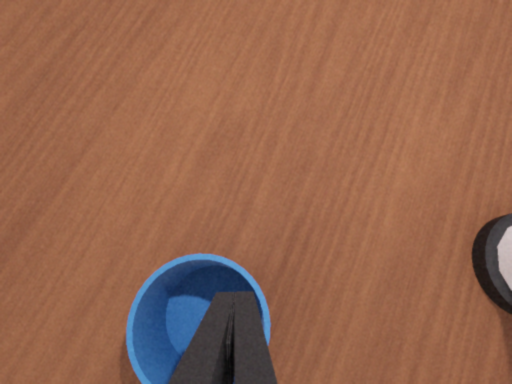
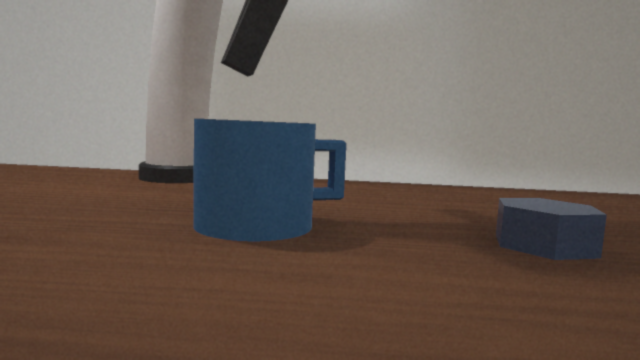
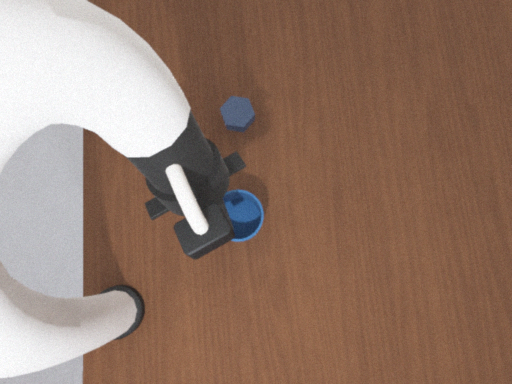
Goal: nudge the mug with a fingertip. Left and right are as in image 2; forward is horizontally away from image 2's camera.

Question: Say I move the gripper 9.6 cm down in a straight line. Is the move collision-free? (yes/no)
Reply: no
